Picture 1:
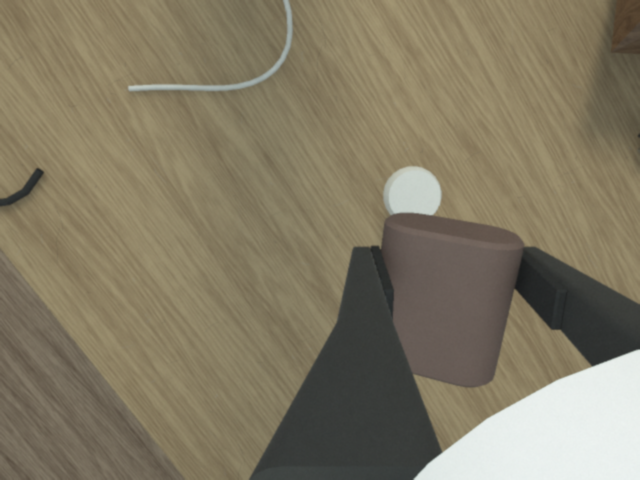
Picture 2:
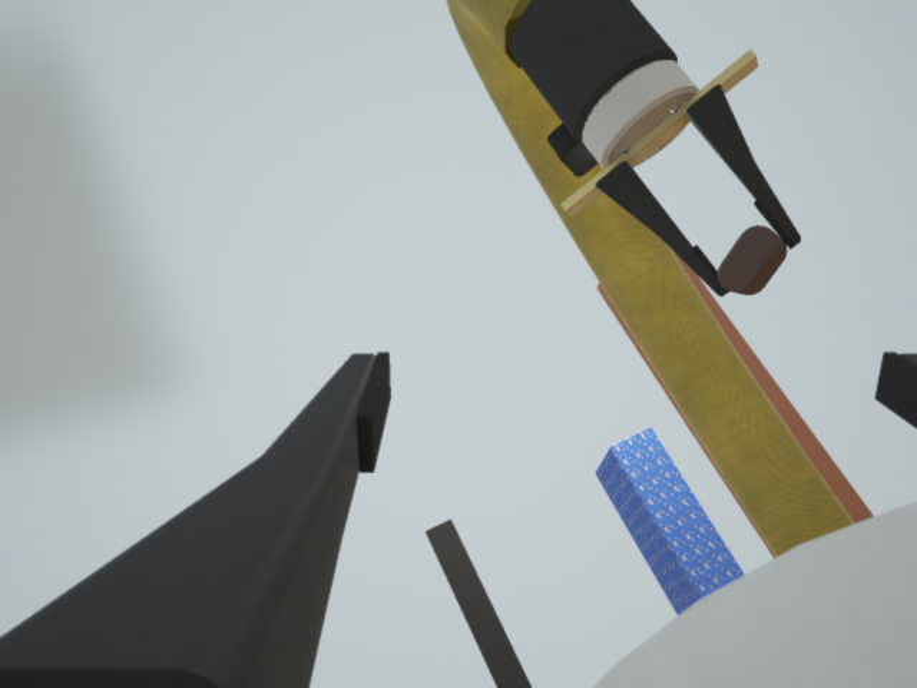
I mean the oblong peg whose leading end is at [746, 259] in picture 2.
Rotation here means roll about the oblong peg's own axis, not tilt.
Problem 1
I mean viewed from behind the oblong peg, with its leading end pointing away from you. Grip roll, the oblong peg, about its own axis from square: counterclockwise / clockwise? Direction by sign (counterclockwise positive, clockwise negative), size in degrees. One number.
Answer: -20
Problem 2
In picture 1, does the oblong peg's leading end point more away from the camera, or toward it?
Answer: Away
